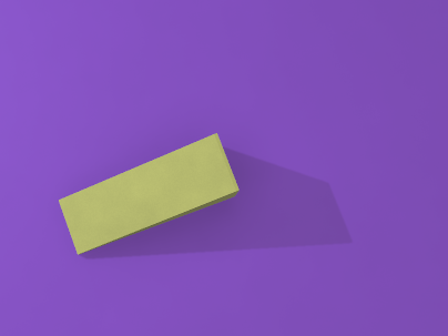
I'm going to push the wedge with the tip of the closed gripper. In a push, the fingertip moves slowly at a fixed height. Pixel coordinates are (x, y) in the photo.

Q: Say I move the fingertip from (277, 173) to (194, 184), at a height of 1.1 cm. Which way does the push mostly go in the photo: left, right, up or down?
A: left

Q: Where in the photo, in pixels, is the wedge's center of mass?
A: (168, 188)

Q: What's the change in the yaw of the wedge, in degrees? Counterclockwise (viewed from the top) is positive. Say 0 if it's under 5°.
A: 0
